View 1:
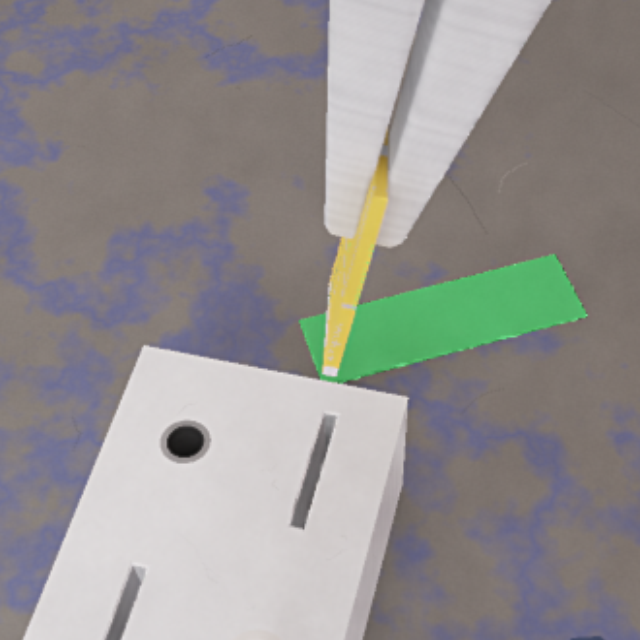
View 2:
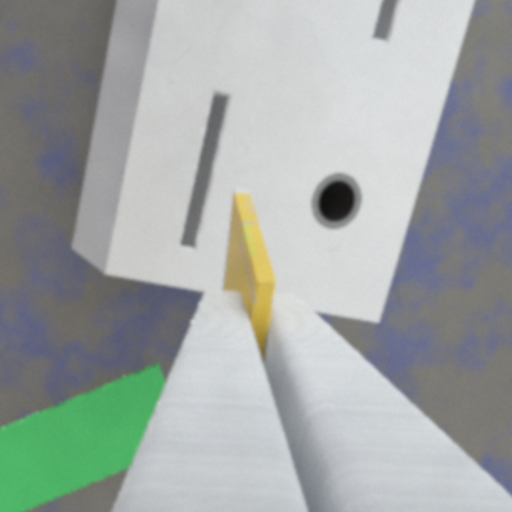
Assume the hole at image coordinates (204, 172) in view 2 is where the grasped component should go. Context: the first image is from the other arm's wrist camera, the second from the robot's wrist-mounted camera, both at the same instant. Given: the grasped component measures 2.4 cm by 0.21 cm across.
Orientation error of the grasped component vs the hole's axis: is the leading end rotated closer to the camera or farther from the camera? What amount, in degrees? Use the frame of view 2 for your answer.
9° farther
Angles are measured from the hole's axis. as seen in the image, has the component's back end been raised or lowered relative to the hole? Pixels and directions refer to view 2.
it's been lowered.
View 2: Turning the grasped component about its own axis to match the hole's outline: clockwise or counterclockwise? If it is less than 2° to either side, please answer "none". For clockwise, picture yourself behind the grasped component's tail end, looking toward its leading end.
clockwise
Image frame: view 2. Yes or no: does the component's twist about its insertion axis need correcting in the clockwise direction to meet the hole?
Yes
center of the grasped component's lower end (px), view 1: (332, 328)
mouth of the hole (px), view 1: (314, 468)
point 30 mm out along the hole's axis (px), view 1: (306, 369)
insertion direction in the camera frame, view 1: [0.01, 0.43, 0.90]
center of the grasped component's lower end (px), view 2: (231, 270)
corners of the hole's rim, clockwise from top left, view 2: (214, 92), (229, 96), (195, 248), (180, 245)
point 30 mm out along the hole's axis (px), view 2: (271, 186)
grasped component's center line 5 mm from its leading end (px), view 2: (233, 284)
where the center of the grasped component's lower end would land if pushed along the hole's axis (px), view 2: (182, 247)
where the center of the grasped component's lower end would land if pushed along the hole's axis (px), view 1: (335, 413)
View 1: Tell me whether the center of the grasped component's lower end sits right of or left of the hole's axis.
right
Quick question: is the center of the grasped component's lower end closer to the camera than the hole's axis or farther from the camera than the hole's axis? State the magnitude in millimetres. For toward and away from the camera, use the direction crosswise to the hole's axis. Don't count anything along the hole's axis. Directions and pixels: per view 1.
11.7 mm farther
